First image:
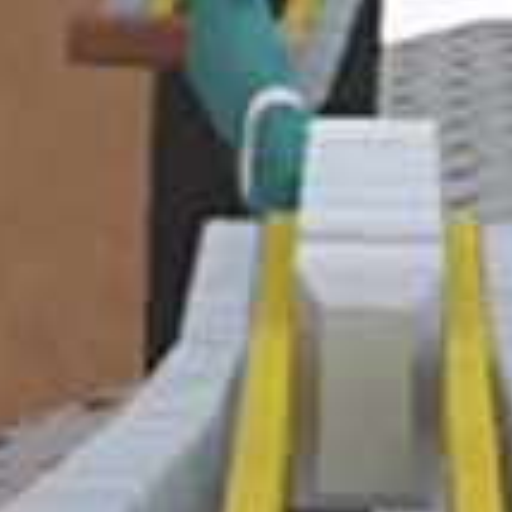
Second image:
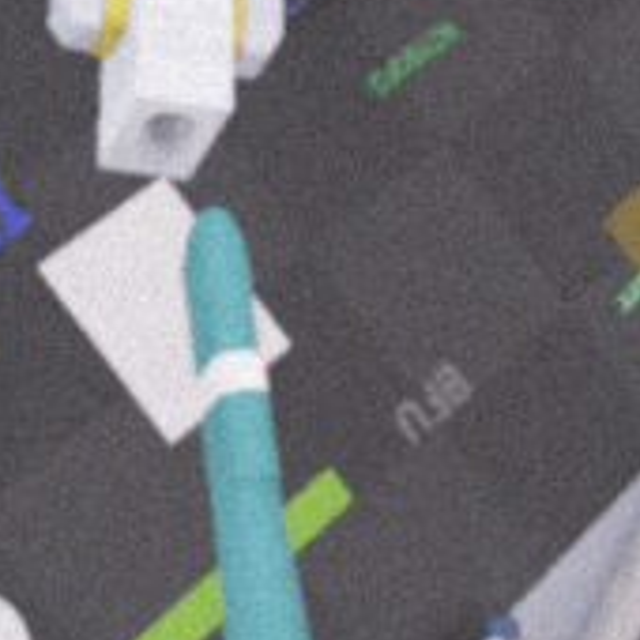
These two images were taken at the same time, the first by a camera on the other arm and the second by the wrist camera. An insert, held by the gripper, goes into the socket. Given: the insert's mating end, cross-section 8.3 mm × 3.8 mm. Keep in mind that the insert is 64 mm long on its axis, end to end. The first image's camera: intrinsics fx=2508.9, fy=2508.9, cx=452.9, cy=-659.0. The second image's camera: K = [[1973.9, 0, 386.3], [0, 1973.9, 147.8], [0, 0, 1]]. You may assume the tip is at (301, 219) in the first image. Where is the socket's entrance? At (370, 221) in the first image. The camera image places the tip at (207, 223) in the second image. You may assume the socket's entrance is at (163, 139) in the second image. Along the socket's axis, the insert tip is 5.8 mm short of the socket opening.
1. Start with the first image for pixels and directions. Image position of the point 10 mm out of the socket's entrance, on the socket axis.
(371, 167)
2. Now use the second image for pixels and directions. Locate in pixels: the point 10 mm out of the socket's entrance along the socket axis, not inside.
(160, 256)
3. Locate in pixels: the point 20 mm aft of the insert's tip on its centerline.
(243, 474)
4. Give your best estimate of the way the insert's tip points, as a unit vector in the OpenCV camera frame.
[-0.17, -0.90, 0.40]
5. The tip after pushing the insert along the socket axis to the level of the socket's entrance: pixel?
(208, 158)
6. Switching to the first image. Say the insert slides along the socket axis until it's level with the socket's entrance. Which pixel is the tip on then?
(297, 252)
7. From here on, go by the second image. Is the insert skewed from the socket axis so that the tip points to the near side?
Yes
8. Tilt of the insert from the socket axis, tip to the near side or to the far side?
Near side
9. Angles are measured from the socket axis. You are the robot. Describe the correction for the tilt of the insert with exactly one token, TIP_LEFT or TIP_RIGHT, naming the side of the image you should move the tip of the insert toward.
TIP_RIGHT
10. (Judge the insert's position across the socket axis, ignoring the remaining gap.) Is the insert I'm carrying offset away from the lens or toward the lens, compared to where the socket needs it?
It's offset away from the lens.
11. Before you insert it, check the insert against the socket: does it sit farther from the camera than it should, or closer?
Farther
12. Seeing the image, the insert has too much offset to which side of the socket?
The right
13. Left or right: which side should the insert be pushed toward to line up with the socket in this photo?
left
